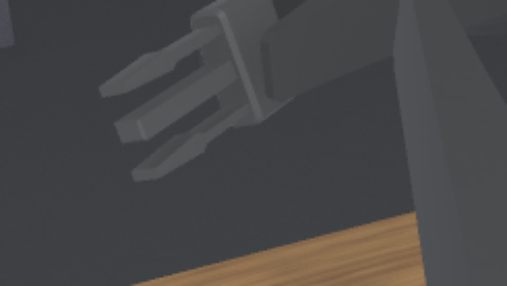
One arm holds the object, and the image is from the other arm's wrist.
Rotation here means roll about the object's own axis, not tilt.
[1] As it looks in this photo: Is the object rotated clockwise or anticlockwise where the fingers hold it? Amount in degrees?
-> 17° anticlockwise
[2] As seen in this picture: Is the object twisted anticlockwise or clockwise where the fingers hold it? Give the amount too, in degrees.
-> 17° anticlockwise
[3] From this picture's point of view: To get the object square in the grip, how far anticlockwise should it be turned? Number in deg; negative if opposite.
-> -17
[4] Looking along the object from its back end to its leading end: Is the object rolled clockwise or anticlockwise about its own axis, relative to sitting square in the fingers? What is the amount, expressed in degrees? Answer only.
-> 17° clockwise
